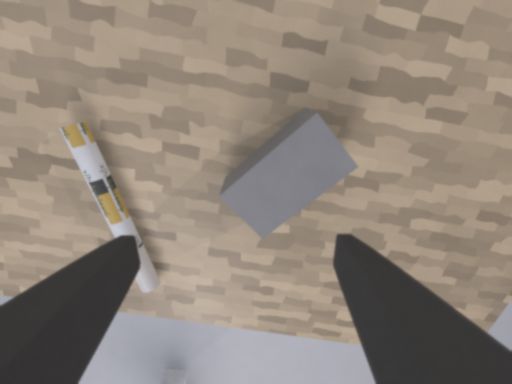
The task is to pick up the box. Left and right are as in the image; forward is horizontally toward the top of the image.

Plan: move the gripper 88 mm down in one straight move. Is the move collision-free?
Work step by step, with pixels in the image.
Path of the gripper's tip: (236, 249) to (244, 179)
Height above the table: 93 mm to 5 mm
After 58 mm, a finger hits the box at (309, 185).
Answer: No

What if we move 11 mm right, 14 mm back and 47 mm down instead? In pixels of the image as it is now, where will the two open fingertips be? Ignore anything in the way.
(192, 224) and (329, 223)

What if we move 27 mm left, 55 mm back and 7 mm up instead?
(95, 354) and (269, 353)
